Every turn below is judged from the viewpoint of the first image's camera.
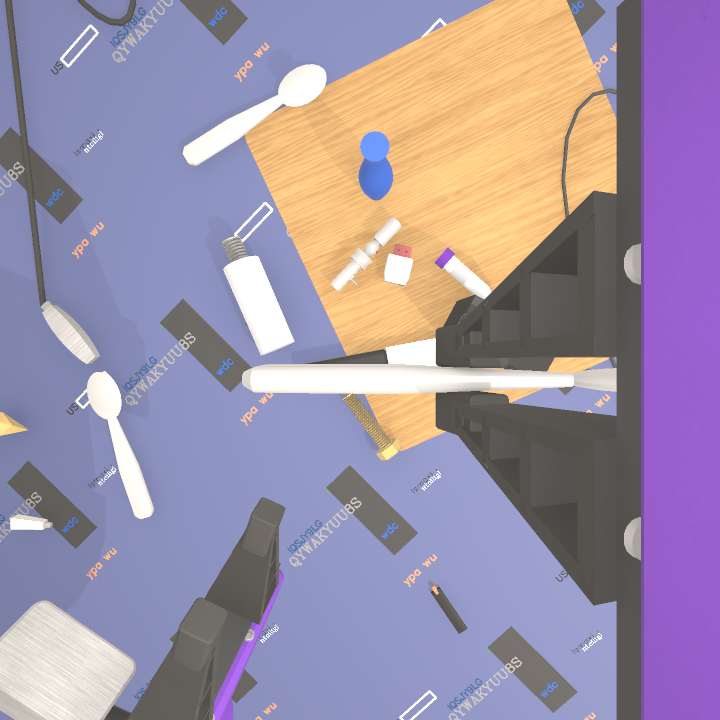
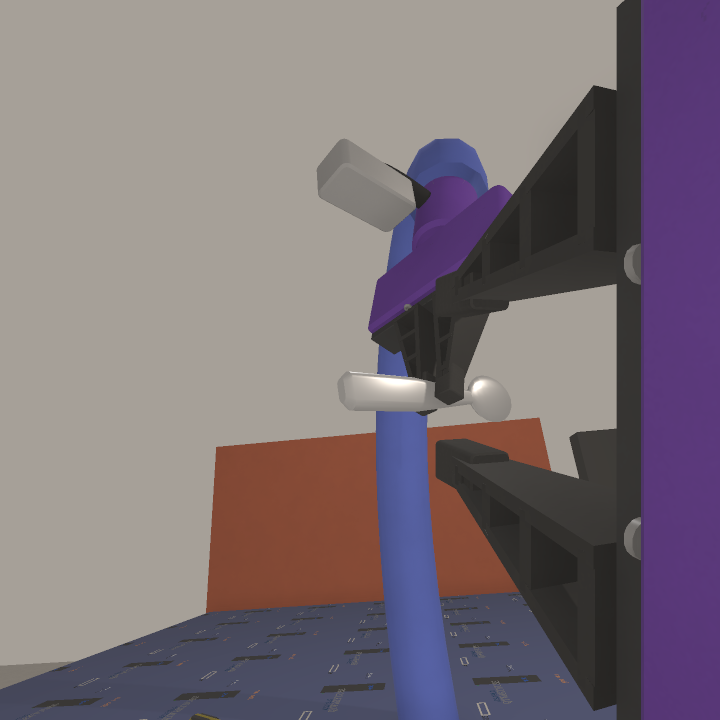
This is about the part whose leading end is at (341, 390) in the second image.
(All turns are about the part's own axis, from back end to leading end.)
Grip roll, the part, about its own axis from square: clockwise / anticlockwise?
Anticlockwise
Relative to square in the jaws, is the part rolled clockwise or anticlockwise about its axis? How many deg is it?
Anticlockwise, 4°
